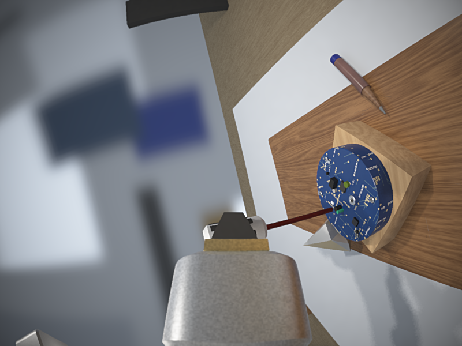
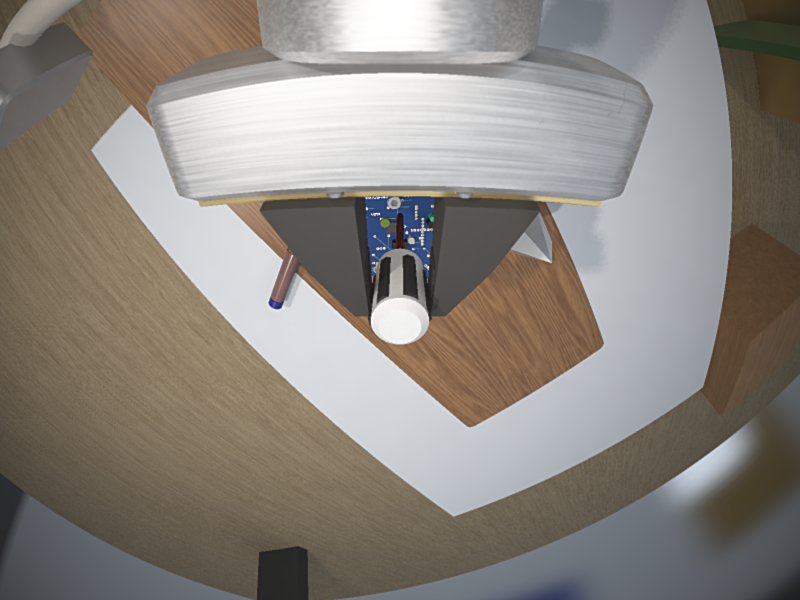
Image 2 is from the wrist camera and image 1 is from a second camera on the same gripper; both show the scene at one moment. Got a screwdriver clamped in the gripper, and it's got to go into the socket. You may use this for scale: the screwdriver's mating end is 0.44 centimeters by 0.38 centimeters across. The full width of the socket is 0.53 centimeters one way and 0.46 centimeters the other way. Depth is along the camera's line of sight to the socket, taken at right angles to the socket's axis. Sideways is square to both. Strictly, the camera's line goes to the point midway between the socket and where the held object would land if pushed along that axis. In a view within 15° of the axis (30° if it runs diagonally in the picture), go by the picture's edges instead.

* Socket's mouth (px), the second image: (394, 203)
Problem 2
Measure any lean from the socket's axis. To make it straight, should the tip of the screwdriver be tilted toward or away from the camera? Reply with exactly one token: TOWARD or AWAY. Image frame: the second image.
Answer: TOWARD
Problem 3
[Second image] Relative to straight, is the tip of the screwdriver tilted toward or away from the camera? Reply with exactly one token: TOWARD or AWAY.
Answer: AWAY
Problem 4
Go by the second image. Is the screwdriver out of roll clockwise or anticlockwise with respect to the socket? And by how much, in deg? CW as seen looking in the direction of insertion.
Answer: Hard to tell from this view: somewhere between 30° clockwise and 10° anticlockwise. A closer look or another angle would help.
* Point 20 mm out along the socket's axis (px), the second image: (398, 213)
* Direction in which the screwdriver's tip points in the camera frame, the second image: [0.00, -0.55, 0.83]
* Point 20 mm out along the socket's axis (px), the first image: (336, 207)
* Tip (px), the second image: (399, 215)
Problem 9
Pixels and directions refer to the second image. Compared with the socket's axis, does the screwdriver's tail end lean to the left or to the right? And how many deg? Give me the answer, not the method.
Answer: Left, 7°
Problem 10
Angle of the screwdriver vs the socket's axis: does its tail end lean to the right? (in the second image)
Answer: No
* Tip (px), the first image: (332, 209)
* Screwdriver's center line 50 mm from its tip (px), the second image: (399, 249)
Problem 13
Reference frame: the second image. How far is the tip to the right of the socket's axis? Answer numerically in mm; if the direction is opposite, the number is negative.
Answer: 0.6
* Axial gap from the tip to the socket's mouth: 24.6 mm
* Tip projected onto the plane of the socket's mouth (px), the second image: (395, 203)
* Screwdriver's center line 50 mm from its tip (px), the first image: (284, 222)
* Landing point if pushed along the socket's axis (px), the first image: (351, 200)
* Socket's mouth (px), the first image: (351, 200)
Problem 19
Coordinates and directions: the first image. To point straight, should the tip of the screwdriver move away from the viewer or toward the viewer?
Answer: toward
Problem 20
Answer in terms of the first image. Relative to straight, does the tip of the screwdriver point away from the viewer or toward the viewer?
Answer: away
